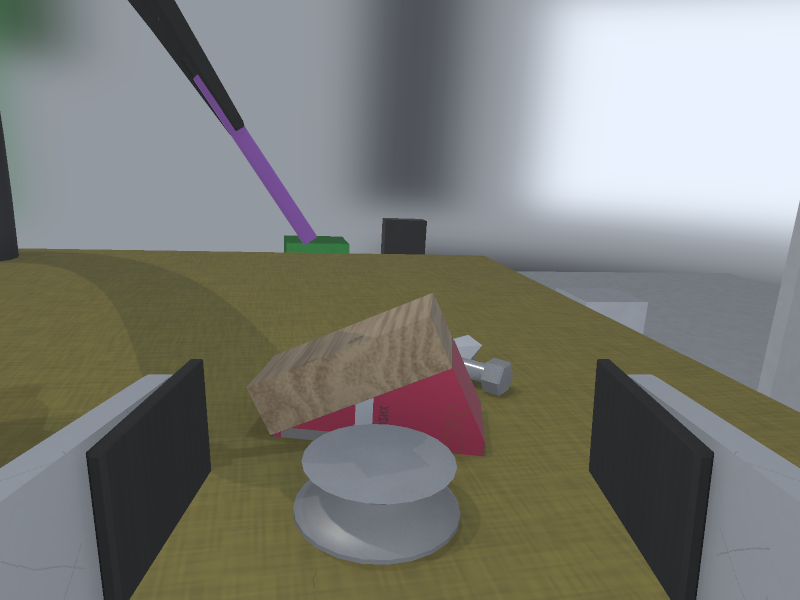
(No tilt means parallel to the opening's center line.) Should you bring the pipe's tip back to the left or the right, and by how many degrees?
The left, 9°
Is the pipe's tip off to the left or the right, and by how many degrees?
The right, 9°
